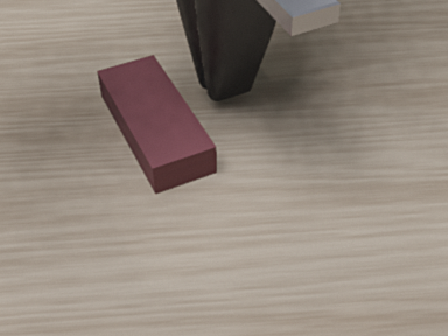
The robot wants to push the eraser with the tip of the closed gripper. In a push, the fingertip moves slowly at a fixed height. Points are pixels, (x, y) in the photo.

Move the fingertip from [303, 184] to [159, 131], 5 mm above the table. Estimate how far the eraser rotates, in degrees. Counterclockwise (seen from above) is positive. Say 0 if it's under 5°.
-34
